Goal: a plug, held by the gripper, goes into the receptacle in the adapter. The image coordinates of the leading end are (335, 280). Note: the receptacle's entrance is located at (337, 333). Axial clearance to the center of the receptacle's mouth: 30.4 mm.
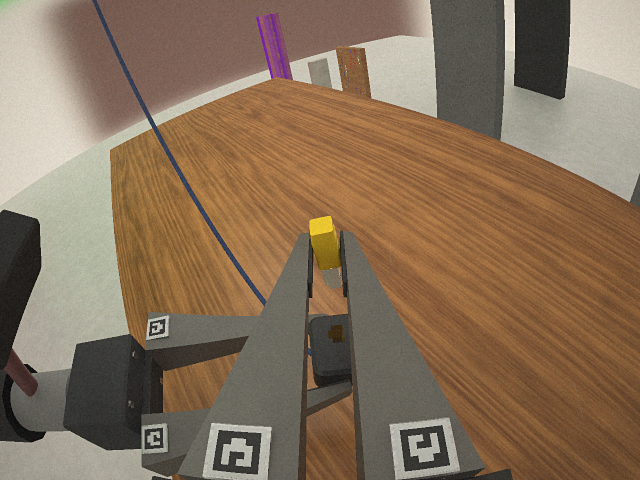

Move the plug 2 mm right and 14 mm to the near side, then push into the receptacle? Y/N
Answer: No. Tilt the plug's tail end 11° right and 4° to the near side, pivoting on its leading end. Turn it 3° counterclockwise, as seen from its tail end. Then make that move, and slide it straight in.
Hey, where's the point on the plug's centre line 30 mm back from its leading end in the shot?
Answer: (323, 237)
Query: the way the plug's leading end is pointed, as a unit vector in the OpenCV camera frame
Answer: [0.21, 0.77, 0.60]
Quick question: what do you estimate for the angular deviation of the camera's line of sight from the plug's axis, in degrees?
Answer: 46°
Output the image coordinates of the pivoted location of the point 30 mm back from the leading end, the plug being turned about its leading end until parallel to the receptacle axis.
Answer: (335, 239)
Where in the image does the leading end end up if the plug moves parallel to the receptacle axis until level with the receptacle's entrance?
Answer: (334, 313)
